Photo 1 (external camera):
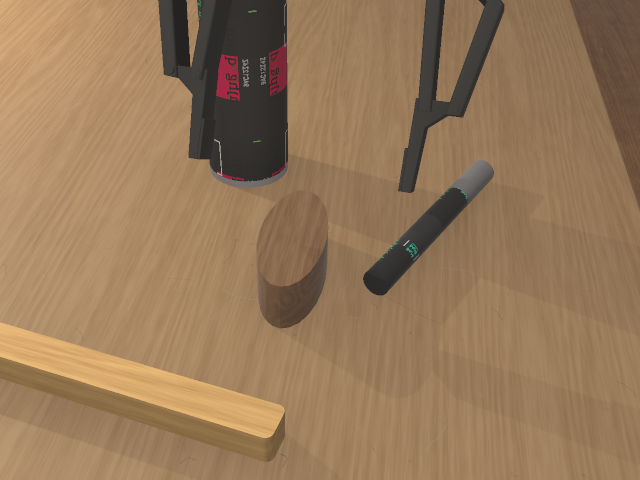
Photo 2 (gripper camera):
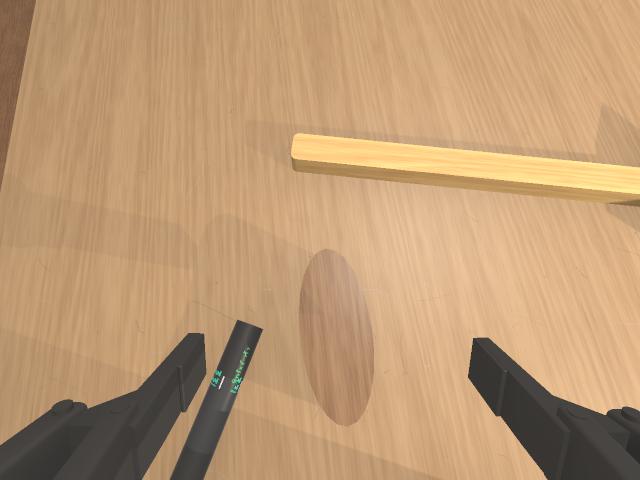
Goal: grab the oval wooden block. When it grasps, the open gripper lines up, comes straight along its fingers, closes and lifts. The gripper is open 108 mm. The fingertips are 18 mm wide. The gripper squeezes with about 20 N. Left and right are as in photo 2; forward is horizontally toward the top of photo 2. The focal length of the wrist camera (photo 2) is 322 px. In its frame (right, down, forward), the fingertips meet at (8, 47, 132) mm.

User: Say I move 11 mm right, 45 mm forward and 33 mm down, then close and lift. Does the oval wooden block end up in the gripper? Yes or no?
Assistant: Yes

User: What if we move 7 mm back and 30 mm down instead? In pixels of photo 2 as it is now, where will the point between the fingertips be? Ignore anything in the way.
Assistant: (334, 368)

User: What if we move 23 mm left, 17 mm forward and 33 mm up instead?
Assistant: (273, 304)

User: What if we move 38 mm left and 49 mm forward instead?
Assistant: (253, 239)

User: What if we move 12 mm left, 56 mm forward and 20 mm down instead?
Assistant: (311, 239)

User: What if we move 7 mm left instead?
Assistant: (321, 356)

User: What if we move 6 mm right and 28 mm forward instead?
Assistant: (350, 286)

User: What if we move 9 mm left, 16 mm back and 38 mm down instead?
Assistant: (315, 386)

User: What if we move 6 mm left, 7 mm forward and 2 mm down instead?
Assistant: (323, 336)
